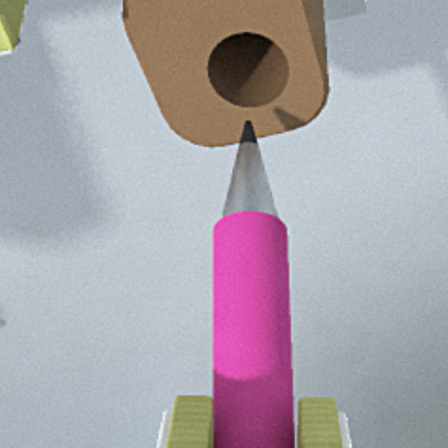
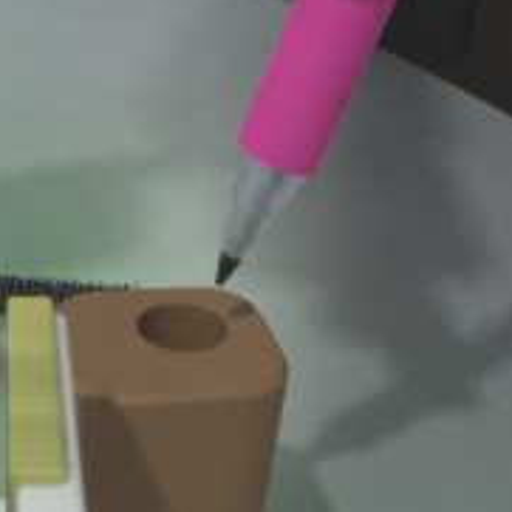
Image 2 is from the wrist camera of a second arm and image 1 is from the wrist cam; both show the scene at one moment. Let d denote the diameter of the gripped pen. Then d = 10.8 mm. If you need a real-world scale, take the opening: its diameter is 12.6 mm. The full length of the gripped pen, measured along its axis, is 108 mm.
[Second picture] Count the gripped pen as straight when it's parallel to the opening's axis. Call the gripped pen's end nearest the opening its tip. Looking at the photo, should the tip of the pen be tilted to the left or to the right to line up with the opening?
To the right.
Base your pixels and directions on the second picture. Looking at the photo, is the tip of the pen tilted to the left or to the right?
To the left.
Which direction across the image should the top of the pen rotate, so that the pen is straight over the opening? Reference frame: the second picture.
Left
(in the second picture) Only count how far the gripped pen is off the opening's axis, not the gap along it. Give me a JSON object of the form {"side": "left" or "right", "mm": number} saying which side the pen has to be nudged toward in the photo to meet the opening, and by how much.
{"side": "left", "mm": 4}
